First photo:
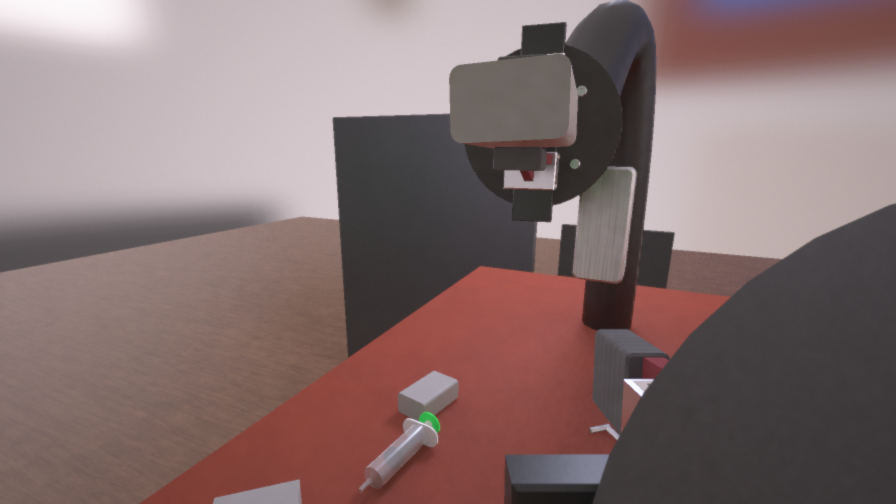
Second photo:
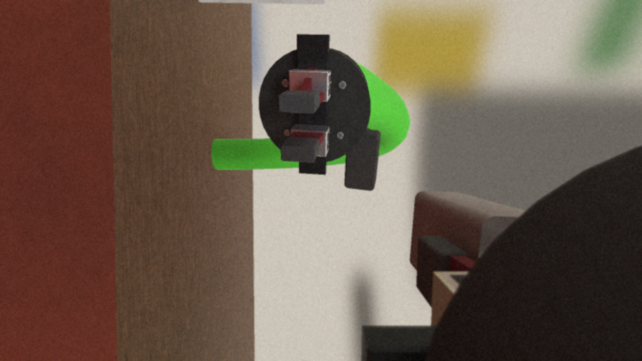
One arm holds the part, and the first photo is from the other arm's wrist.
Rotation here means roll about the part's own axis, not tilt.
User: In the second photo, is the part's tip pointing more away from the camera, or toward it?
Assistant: Away

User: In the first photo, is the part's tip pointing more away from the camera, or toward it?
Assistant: Toward

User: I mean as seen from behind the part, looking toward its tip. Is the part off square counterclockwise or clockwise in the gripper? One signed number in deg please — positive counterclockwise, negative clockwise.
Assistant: -3
